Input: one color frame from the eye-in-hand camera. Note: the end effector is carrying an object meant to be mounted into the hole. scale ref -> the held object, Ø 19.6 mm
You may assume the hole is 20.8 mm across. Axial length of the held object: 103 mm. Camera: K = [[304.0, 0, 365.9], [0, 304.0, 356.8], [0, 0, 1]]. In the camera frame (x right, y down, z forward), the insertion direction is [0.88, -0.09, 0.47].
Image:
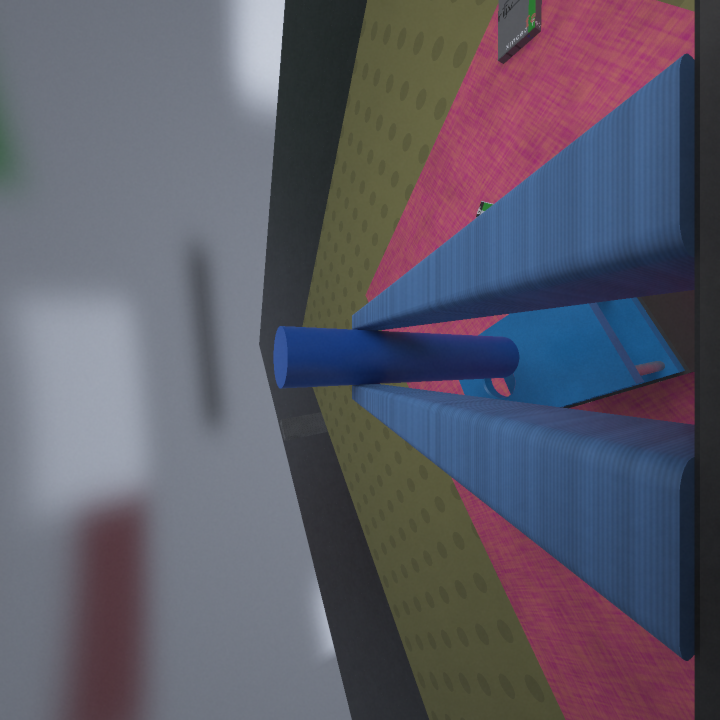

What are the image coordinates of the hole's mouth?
(497, 380)
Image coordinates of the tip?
(500, 357)
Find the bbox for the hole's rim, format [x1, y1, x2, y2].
[483, 362, 513, 398]
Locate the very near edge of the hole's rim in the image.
(513, 378)
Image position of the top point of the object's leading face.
(497, 337)
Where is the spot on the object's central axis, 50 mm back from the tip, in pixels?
(415, 357)
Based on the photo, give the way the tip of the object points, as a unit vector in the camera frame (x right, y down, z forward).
[0.88, 0.00, 0.47]
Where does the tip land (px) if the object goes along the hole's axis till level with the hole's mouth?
(534, 352)
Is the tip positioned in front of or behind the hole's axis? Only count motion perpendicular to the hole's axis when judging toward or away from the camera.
In front
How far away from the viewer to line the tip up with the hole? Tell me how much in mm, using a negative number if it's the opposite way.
26
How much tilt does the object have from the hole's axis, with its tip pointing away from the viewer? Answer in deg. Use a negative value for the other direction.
1
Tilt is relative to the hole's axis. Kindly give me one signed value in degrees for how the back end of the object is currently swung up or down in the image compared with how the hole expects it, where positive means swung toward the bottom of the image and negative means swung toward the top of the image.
-5°
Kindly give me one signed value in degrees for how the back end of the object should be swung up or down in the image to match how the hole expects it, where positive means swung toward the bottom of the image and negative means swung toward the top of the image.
+5°
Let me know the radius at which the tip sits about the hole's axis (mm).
28 mm
